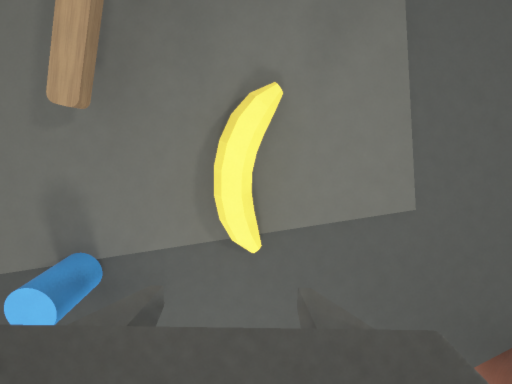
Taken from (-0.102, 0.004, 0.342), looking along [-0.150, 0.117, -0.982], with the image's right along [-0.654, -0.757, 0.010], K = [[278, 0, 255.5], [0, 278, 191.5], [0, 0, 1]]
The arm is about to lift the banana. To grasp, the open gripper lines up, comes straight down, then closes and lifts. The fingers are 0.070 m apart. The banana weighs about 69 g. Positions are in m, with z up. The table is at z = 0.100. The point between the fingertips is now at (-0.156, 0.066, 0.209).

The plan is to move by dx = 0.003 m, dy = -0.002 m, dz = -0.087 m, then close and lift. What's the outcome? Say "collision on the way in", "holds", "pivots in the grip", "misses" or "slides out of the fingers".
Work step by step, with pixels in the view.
Open fingertips: (195, 233) and (280, 235)
Their height above the table: 0.022 m
Way in: clear.
The fingers overlap it by 0.002 m from their tips.
They meet a corner or a slope.
That's too steep for friction to hold.
Answer: slides out of the fingers

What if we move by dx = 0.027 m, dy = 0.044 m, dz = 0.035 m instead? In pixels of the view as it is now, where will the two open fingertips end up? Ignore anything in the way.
(10, 364) and (184, 366)

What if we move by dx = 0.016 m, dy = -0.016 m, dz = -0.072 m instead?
(194, 215) and (285, 217)
